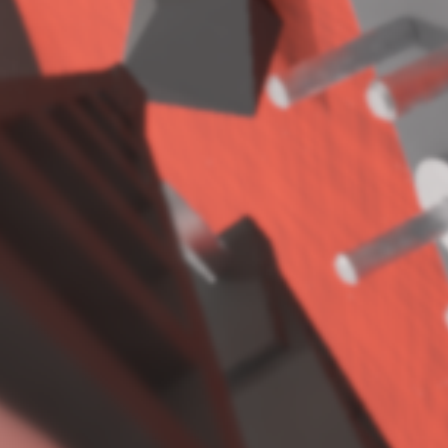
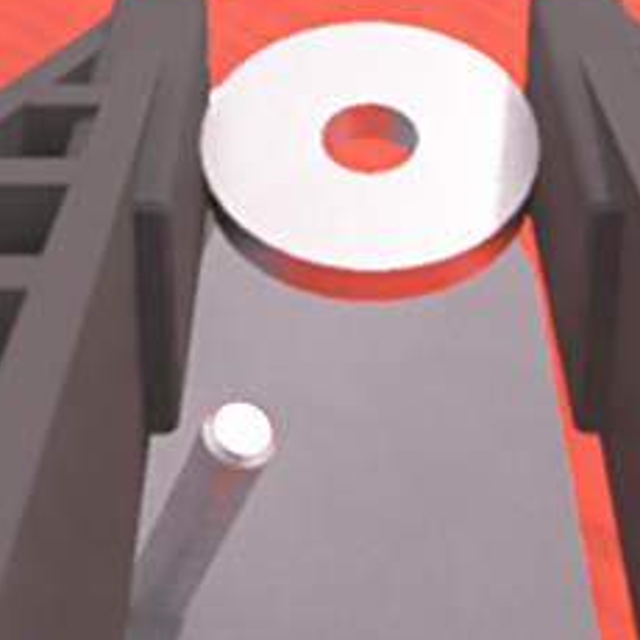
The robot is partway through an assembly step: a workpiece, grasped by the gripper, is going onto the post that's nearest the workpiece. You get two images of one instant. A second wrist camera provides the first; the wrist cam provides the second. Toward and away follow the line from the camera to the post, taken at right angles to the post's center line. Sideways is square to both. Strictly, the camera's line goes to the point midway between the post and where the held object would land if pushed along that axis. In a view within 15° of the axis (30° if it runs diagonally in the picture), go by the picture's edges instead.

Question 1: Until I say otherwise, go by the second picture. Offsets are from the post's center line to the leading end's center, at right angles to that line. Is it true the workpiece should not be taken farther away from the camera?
Yes

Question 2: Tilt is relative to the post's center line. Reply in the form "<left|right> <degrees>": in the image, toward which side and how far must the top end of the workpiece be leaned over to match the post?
right 17

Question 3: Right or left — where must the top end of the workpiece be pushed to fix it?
It must be pushed to the right.

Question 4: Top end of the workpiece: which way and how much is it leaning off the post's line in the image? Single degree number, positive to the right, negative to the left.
-17°
